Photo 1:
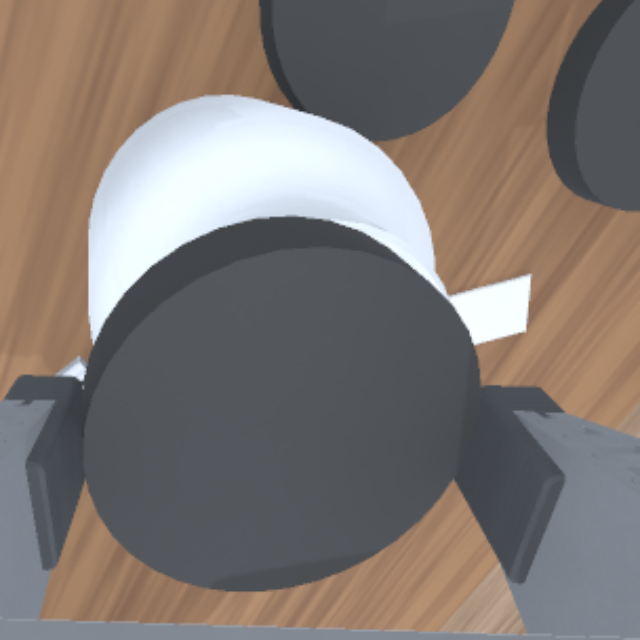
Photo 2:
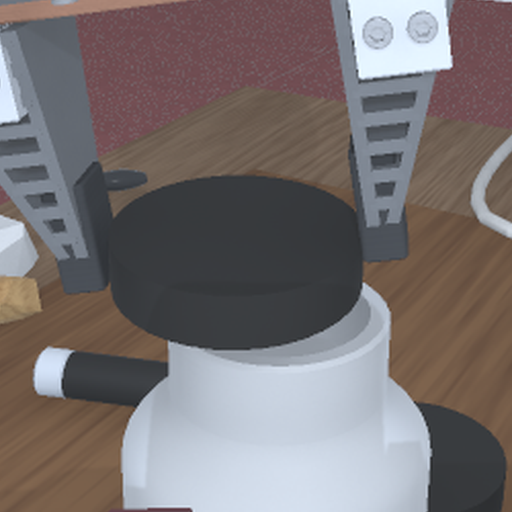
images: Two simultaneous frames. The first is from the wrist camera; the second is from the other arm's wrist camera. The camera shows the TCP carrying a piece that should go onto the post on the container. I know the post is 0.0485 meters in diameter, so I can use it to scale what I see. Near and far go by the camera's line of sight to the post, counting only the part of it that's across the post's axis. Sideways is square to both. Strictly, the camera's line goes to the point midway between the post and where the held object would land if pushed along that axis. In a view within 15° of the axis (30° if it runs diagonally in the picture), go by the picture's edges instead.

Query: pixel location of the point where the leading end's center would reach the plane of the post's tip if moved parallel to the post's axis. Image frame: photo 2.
(238, 307)
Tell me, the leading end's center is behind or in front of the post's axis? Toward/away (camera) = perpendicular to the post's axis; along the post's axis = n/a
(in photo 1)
in front
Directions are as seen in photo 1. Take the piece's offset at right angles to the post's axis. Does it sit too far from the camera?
No.
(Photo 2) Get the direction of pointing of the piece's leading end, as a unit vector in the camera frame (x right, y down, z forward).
[-0.04, 0.92, 0.39]
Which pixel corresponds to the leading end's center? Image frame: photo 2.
(238, 279)
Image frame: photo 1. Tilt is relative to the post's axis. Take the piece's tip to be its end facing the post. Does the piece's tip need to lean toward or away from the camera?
It needs to lean away from the camera.
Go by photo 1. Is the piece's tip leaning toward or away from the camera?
It's leaning toward the camera.
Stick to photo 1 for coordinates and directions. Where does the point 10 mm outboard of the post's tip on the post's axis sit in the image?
(330, 413)
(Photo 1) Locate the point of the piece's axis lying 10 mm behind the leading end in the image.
(281, 443)
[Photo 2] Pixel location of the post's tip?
(279, 309)
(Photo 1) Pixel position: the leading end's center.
(264, 406)
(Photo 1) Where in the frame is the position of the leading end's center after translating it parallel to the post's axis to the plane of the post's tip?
(255, 387)
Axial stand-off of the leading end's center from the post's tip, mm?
7 mm
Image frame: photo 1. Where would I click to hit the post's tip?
(311, 384)
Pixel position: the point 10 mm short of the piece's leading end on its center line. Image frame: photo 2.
(238, 238)
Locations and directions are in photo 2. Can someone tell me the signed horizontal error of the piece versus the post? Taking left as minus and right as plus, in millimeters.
-9 mm
